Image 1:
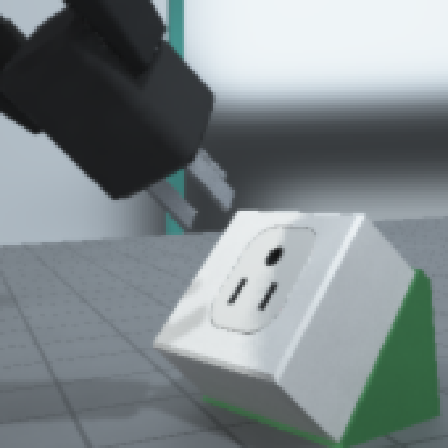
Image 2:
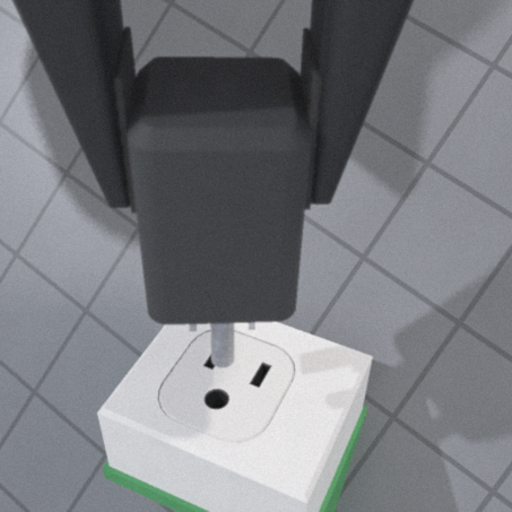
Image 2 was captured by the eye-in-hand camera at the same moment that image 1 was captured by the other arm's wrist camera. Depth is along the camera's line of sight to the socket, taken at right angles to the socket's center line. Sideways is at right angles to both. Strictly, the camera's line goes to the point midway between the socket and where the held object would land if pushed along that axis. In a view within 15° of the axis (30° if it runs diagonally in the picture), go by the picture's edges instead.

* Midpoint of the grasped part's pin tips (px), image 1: [215, 197]
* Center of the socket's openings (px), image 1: [262, 275]
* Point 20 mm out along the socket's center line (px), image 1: [213, 225]
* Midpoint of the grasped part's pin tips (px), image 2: [222, 338]
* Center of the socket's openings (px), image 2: [228, 380]
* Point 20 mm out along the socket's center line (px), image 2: [227, 325]
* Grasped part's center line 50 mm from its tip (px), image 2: [220, 143]
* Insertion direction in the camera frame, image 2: [-0.04, 0.75, 0.66]
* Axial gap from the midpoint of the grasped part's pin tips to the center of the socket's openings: 23 mm
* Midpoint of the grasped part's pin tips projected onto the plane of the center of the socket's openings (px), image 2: [224, 402]
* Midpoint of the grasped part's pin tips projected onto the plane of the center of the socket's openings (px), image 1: [269, 255]
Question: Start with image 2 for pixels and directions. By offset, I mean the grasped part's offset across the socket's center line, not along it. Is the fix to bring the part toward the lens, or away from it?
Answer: Away from the lens, 6 mm.
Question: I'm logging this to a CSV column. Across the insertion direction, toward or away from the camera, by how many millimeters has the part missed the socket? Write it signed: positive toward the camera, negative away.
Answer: 6
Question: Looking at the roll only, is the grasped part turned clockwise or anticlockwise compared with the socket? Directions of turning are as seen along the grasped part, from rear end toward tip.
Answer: Anticlockwise
